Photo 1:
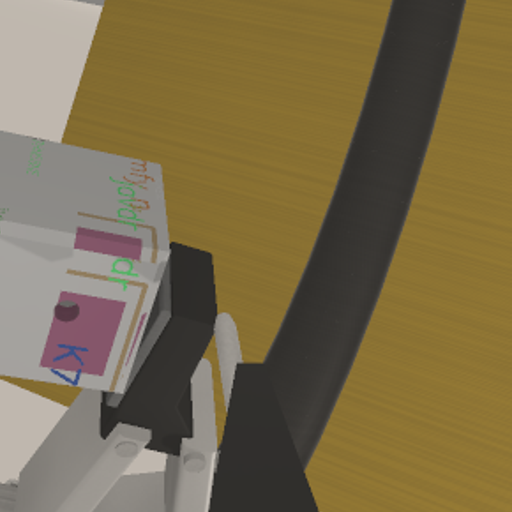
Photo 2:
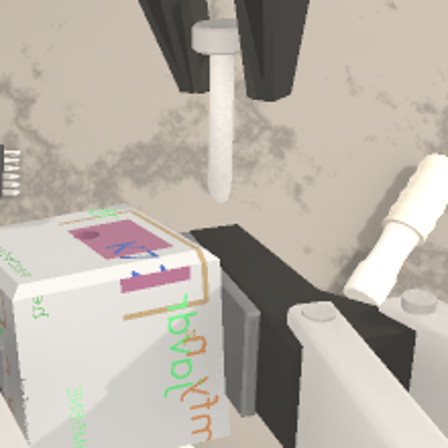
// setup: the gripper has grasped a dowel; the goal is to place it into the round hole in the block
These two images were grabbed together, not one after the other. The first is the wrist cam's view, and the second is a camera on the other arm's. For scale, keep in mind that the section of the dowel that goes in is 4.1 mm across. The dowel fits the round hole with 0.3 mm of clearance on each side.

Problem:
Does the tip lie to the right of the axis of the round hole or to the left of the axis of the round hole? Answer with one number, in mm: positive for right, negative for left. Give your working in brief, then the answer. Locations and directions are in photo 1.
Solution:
Tip at [223, 318], round hole at [66, 311]
Gap along the axis ≈ 0.3 mm
Pushed straight in, it lands at [223, 317]
Its miss has a component of 156.0 px right
Scale that way ≈ 5.56 px/mm
Offset = 156.0 / 5.56 = 28.1 mm
Answer: 28.1
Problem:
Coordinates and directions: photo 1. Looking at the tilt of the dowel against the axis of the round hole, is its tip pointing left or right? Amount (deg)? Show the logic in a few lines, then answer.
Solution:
Tip at [223, 318]
10 mm back along its center line: [230, 361]
If it were straight, that would be at [230, 357]
The difference has a component of 0.1 px right
At about 5.79 px/mm, that's 0.1 / 5.79 = 0.0 mm
Its back end leans asin(0.0 / 10) = 0° that way
Answer: 0°
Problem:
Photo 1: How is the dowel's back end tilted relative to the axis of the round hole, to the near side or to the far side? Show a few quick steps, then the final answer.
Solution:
Tip at [223, 318]
10 mm back along its center line: [230, 361]
If it were straight, that would be at [230, 357]
The difference has a component of 4.3 px to the far side
At about 4.64 px/mm, that's 4.3 / 4.64 = 0.9 mm
Its back end leans asin(0.9 / 10) = 5° that way, so its tip points to the near side
Answer: far side
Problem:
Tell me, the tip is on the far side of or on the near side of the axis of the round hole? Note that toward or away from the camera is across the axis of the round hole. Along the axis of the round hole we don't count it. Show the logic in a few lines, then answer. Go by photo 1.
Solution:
Photo 1: tip at [223, 318], round hole at [66, 311]
Photo 2: tip at [219, 199], round hole at [86, 235]
Let g be the gap along the axis, d the offset away from photo 1's camera, and s the offset to the right in photo 1
s ≈ 28.1 mm
In photo 1 it looks 0.6 mm out along the axis: 0.63 g + 0.77 d - 0.11 s = 0.6
In photo 2 it looks 4.9 mm out along the axis: 0.95 g - 0.25 d + 0.21 s = 4.9
Solving: g = 0.2 mm, d = 4.7 mm
Answer: far side
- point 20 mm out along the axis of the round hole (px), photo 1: [60, 396]
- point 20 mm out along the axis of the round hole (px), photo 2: [76, 124]
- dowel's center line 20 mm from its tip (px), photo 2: [221, 94]
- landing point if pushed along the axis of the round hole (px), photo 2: [219, 201]
